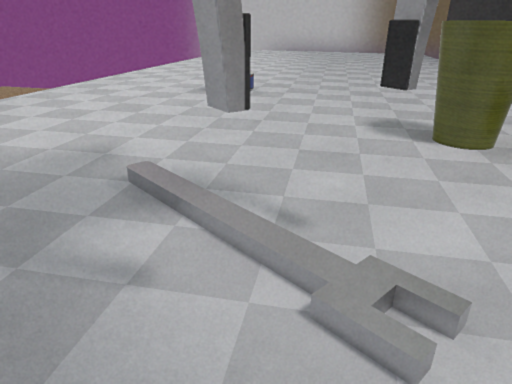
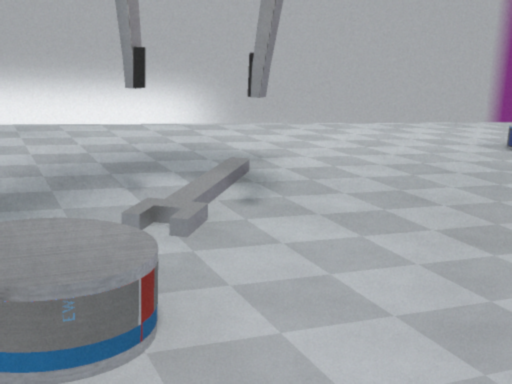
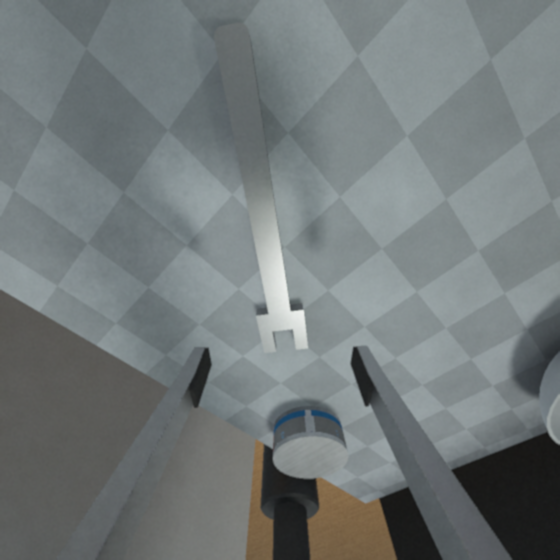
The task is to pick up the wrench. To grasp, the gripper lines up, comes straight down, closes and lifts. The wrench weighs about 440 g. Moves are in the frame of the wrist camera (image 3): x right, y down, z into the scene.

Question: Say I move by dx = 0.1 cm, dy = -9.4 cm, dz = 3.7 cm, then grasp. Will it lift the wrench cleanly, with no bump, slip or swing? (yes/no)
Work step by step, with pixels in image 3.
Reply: Open fingertips: (226, 211) and (337, 210)
Their height above the table: 0.6 cm
Way in: clear.
The fingers overlap it by 0.5 cm from their tips.
Width at the pads: 1.8 cm
Once gripped, the pads press on it head-on.
Weight: about 440 g
Center of mass: (268, 245), 2.7 cm horizontally from the middle of where it's gripped
The pads can hold that.
Answer: yes
